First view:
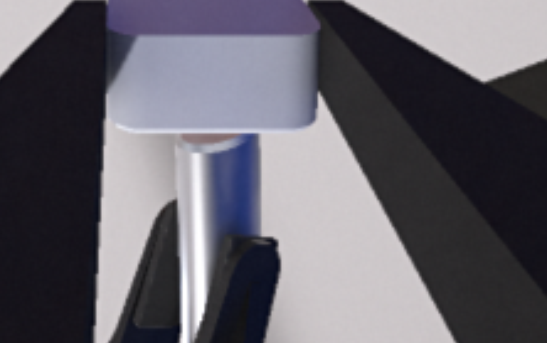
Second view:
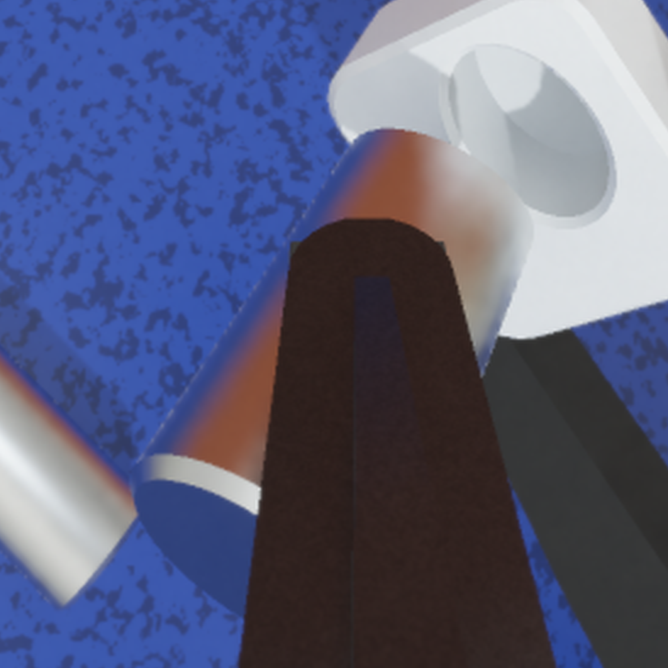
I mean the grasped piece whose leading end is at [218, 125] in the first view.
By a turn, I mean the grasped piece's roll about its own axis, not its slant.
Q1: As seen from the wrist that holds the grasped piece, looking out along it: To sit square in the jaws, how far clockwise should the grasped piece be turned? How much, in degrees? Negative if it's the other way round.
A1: -16
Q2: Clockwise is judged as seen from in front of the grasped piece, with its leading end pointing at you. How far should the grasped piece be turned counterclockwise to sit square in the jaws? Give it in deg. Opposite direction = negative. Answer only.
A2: -16
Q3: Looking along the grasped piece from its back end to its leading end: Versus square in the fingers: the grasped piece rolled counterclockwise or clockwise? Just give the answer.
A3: clockwise
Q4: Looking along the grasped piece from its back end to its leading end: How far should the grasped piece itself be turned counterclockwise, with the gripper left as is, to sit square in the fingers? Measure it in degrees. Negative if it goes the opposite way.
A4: +16
